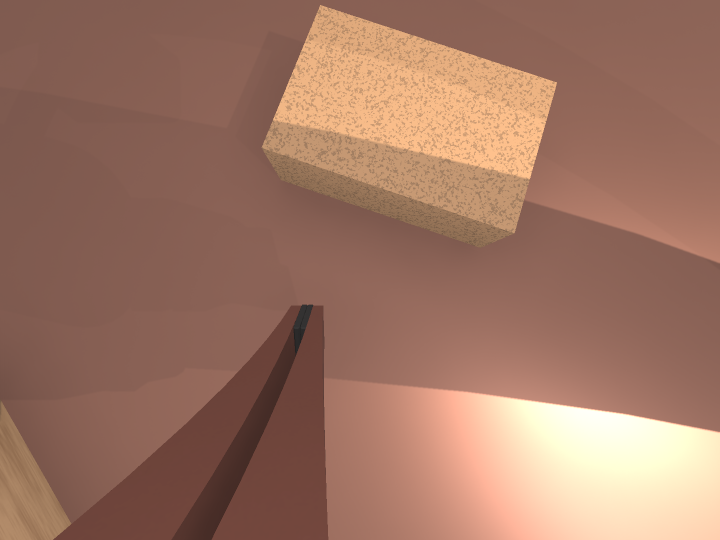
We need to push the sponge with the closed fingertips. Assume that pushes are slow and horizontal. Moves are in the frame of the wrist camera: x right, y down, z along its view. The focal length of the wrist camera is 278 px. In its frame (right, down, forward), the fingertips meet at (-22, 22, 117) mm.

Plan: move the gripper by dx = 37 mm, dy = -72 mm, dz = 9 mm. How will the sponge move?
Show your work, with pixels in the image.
The push goes from (308, 322) to (393, 159).
In the image, it goes mostly up.
The center of mass is at (406, 135). Projected to the push's height, it's at (408, 128).
The push's line passes through the center of mass.
Pushing up, through the center of mass, slides it with almost no turn.
Answer: It slides along with almost no turn.
